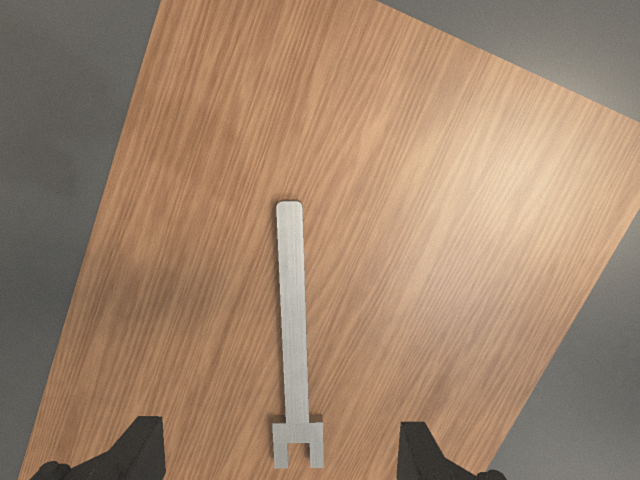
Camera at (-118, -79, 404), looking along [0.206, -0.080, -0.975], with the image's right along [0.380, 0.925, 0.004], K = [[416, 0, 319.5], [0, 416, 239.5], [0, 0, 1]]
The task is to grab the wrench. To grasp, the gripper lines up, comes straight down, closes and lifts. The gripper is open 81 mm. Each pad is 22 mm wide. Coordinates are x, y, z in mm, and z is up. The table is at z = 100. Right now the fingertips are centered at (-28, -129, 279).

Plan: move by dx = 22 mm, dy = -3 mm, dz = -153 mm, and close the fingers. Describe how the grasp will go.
The fingers miss it, and close on air.

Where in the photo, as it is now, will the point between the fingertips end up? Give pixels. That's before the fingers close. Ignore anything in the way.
(308, 322)

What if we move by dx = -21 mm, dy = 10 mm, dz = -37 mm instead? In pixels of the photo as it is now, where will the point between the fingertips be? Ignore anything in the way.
(291, 335)

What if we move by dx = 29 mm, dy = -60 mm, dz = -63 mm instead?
(208, 444)
